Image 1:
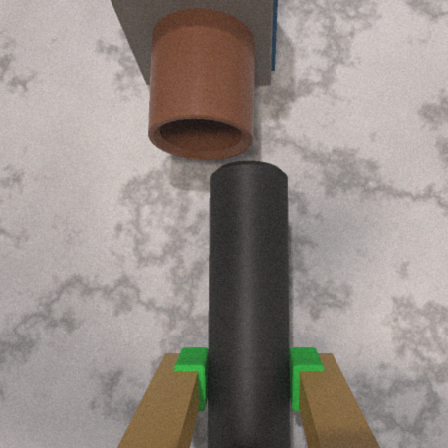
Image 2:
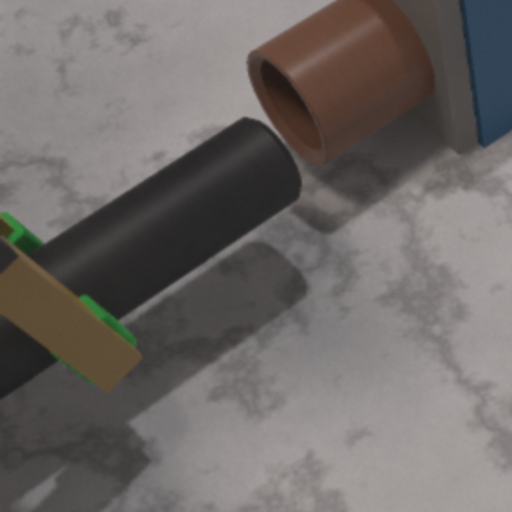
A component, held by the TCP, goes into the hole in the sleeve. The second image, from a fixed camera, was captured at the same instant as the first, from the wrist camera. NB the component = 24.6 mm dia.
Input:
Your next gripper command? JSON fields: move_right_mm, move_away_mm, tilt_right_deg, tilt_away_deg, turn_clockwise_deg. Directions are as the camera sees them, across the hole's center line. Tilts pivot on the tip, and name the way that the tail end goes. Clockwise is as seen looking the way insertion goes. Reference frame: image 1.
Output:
{"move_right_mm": -15.7, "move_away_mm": 7.6, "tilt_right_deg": -1, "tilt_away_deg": 0, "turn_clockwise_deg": 0}
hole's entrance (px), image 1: [201, 141]
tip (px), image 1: [248, 173]
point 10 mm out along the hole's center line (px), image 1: [200, 170]
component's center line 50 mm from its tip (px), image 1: [248, 331]
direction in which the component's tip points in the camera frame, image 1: [0.00, -0.99, 0.11]
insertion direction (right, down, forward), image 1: [0.02, -0.99, 0.11]
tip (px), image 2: [276, 154]
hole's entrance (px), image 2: [285, 109]
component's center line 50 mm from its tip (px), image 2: [102, 268]
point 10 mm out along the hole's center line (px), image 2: [253, 129]
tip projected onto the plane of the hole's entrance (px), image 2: [320, 126]
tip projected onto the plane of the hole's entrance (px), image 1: [249, 133]
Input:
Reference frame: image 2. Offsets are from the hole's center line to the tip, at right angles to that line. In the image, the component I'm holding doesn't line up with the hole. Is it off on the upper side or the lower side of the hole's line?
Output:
lower
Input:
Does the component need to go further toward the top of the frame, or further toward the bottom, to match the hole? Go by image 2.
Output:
Further toward the top
